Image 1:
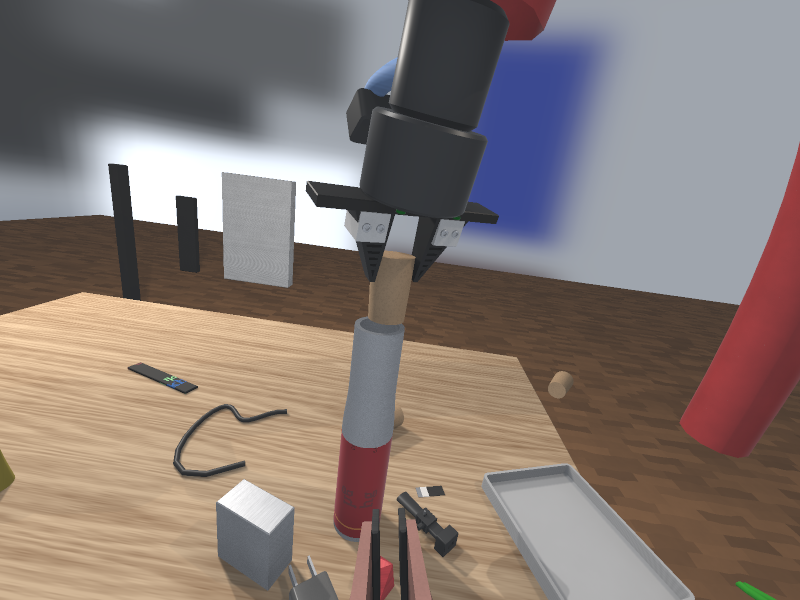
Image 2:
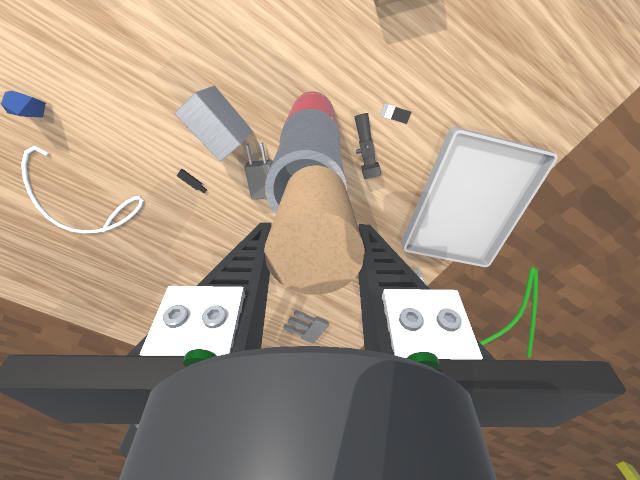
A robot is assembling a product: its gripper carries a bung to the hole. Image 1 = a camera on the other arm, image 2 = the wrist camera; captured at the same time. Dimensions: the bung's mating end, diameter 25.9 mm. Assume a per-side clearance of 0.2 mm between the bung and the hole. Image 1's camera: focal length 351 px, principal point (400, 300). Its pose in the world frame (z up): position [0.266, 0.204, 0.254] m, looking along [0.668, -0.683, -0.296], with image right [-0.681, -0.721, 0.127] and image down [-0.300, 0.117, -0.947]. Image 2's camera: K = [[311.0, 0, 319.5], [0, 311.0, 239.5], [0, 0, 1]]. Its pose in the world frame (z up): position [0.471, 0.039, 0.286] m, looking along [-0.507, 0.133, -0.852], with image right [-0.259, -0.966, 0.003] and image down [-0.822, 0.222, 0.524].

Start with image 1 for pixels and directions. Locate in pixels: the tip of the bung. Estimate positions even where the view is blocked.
(386, 318)
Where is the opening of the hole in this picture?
(379, 325)
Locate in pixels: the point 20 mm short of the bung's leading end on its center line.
(389, 289)
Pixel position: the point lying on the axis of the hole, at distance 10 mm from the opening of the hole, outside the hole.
(381, 311)
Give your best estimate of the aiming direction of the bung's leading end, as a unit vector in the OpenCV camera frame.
[-0.12, 0.95, 0.29]
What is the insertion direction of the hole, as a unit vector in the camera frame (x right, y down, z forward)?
[-0.13, 0.95, 0.30]
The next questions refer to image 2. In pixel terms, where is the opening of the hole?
(306, 190)
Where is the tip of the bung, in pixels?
(315, 195)
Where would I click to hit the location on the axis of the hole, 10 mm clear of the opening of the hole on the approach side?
(305, 201)
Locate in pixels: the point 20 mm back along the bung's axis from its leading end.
(315, 218)
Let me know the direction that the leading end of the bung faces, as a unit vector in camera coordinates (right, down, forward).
[0.00, -0.51, 0.86]
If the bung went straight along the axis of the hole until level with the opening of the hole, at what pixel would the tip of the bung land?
(315, 190)
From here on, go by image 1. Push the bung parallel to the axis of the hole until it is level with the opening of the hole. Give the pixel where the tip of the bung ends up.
(385, 324)
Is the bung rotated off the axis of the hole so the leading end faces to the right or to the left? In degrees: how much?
0°
